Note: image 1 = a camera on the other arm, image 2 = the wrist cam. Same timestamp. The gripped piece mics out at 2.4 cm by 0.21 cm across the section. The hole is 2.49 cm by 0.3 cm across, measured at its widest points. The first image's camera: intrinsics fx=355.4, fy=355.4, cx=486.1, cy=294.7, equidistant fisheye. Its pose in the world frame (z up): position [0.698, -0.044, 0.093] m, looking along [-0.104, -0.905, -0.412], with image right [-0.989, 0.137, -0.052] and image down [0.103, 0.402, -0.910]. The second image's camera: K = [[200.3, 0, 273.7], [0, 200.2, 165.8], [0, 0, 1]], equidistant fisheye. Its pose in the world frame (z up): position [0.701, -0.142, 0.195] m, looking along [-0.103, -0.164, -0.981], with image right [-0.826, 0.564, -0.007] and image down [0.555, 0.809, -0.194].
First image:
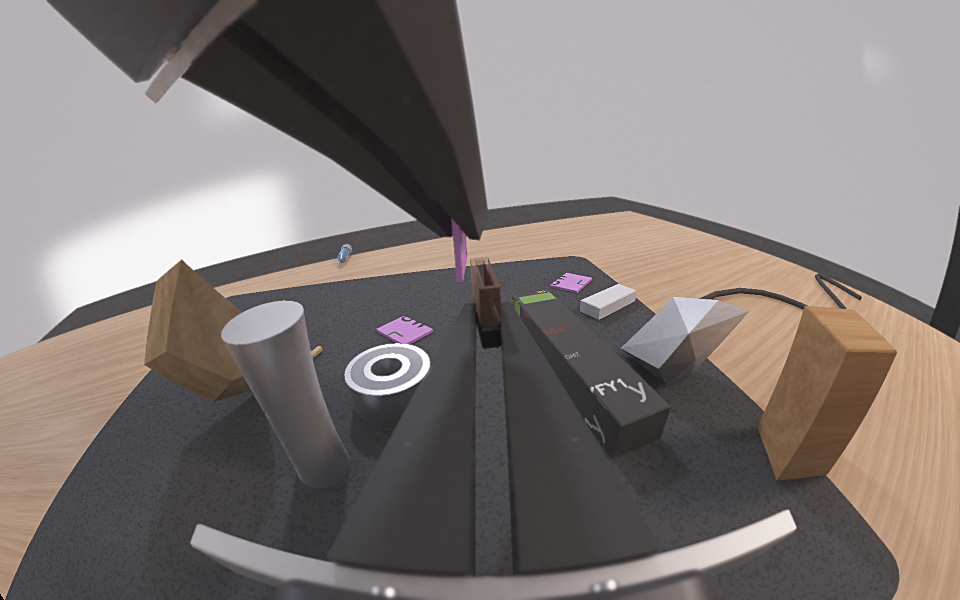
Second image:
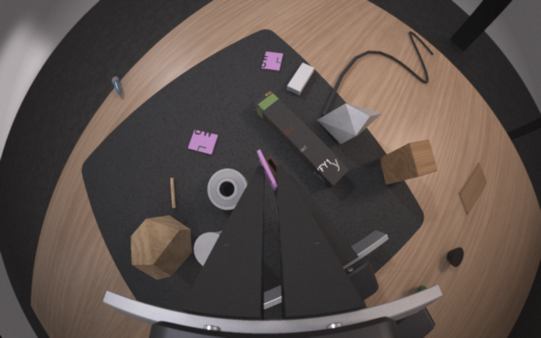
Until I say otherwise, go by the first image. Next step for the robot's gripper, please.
Turn the gripped piece 9° anticlockwise, as seen from its tail end. Move the gripped piece 0.7 cm to the right and 0.3 cm toward the viewer. Then push it straight in.
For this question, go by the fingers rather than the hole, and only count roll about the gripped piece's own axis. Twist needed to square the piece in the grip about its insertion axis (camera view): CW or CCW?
CW
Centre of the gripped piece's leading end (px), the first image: (462, 268)
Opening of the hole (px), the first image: (483, 271)
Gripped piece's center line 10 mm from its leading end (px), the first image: (460, 242)
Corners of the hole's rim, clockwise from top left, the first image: (475, 259), (483, 258), (493, 285), (484, 285)
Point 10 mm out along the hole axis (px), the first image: (482, 243)
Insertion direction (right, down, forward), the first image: [0.04, 0.90, 0.44]
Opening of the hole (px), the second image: (278, 173)
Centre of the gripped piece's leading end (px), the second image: (268, 175)
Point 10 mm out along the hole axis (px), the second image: (279, 171)
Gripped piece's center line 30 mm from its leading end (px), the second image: (267, 168)
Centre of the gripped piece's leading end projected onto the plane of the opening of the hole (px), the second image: (268, 175)
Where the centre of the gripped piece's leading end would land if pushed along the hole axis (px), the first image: (462, 269)
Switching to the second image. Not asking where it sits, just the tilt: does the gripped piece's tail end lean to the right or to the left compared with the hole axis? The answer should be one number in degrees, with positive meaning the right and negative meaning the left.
0
